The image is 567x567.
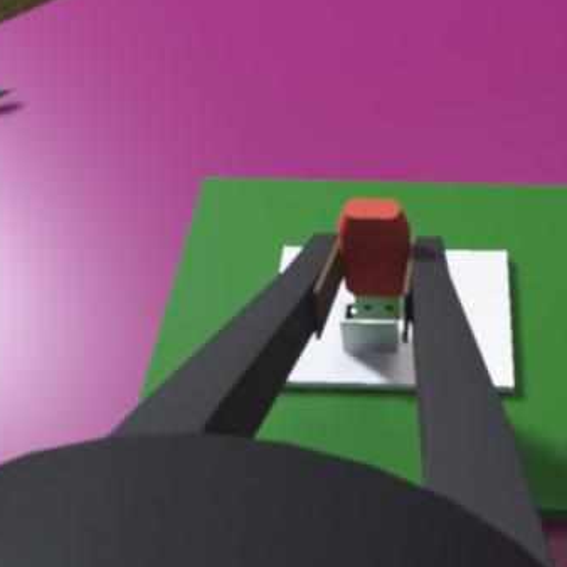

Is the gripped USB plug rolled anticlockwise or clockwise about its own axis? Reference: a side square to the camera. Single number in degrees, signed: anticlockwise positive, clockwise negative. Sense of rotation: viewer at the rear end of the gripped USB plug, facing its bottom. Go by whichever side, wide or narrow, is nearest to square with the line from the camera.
-8
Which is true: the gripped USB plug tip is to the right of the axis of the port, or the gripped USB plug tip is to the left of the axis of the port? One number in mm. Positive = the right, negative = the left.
2.9
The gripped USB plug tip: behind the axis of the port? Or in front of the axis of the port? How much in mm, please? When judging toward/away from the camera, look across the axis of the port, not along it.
In front, 4.3 mm
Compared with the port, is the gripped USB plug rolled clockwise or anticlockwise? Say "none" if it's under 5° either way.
none
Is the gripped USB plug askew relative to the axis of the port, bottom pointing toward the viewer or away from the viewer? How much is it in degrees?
0°
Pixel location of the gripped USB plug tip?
(380, 313)
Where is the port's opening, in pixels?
(368, 312)
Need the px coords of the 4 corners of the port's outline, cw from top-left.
(346, 303), (392, 304), (391, 320), (344, 319)
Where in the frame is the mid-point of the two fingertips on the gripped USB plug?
(378, 255)
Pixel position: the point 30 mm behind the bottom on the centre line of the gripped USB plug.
(374, 237)
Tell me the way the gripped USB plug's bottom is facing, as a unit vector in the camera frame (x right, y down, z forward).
[-0.01, 0.63, 0.78]
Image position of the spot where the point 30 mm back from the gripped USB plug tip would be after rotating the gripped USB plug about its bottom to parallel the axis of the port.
(374, 237)
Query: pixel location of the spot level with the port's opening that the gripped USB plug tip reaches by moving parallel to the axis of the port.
(380, 324)
